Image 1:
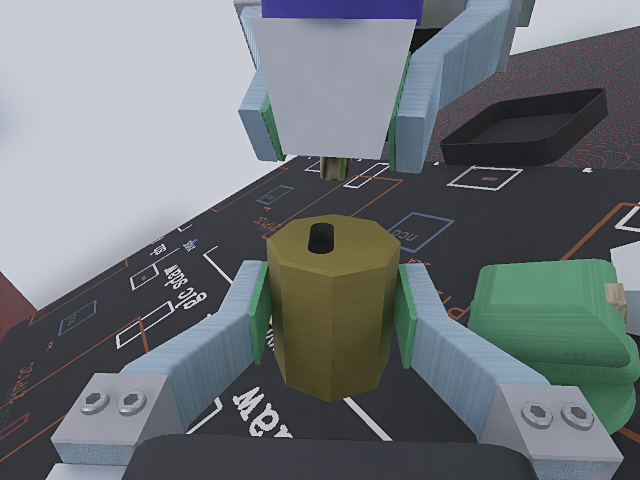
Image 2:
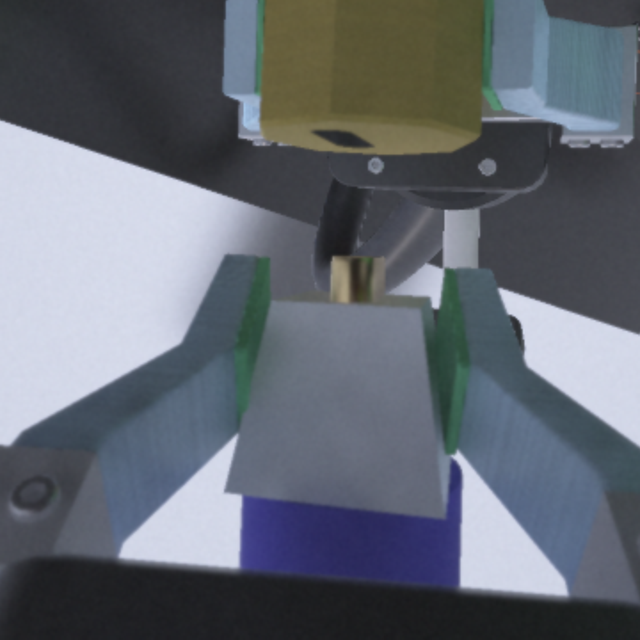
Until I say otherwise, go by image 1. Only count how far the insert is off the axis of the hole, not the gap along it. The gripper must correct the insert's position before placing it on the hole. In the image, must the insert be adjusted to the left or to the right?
To the left
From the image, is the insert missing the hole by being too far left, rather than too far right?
No
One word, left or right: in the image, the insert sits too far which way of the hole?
right
